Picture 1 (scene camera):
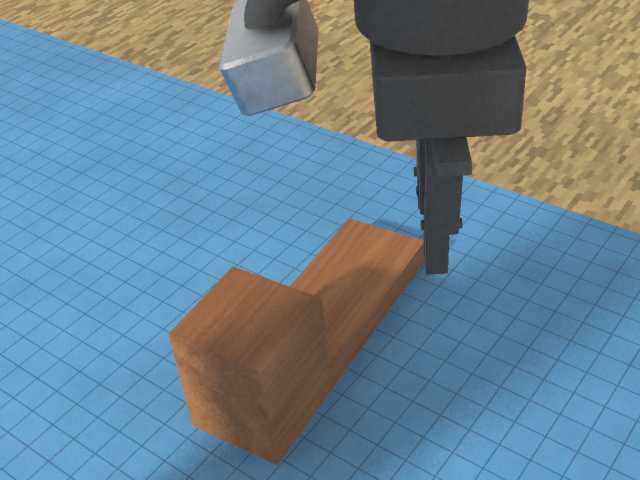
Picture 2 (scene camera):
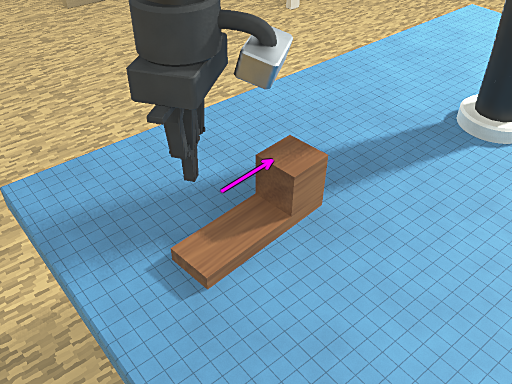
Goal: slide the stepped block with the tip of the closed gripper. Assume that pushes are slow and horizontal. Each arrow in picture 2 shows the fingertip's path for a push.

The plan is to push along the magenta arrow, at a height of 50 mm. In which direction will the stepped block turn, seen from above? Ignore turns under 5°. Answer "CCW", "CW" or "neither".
CW
